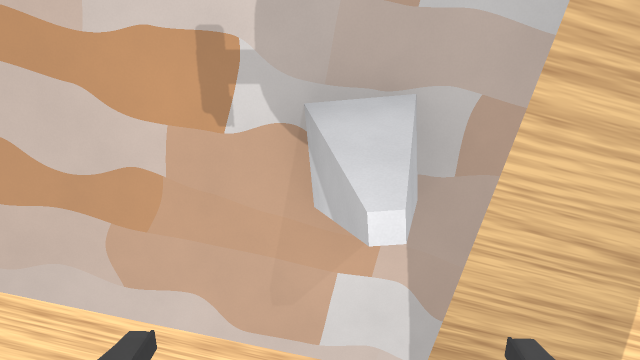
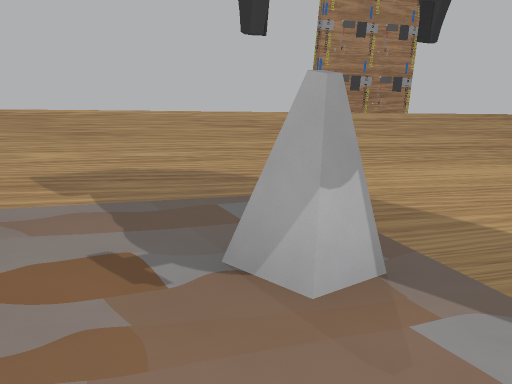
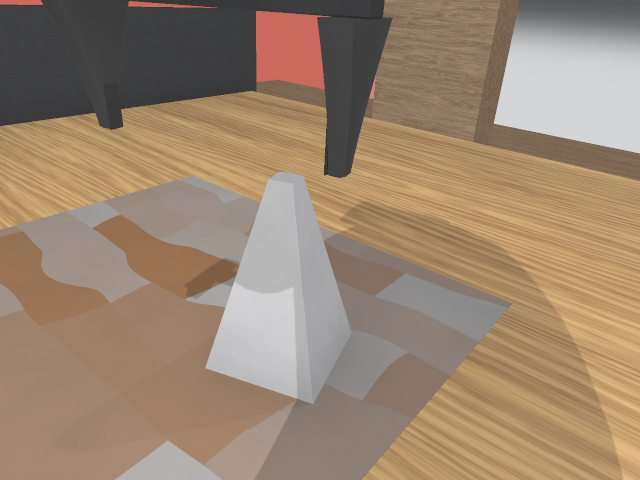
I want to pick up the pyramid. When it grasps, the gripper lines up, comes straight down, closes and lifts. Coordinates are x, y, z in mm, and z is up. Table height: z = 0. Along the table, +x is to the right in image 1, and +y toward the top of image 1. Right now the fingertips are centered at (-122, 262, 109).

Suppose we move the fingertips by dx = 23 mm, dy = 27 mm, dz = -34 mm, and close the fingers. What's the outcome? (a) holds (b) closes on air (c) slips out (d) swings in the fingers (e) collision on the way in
a

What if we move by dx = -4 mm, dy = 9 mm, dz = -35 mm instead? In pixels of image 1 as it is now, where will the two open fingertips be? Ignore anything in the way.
(183, 250) and (454, 253)

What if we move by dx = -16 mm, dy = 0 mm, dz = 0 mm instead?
(99, 337) and (446, 344)

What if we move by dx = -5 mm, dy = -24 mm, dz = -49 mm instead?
(202, 306) and (434, 310)

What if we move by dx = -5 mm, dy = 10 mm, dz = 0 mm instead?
(133, 306) and (492, 313)
